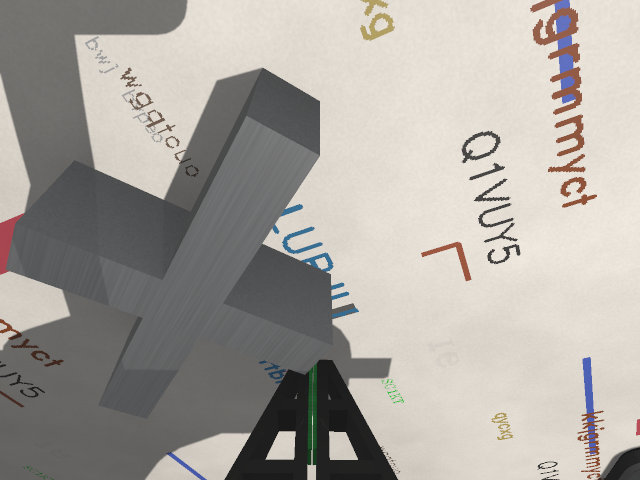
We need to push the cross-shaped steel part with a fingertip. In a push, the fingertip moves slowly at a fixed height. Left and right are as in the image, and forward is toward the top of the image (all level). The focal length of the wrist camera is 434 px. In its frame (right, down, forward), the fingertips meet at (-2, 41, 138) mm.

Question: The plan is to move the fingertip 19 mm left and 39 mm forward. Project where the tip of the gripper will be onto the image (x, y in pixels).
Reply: (240, 279)

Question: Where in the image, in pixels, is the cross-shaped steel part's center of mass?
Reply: (195, 272)

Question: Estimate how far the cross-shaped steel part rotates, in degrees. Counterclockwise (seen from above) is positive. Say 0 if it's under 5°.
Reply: 27

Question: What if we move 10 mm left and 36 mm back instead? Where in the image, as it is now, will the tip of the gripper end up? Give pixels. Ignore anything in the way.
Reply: (287, 427)
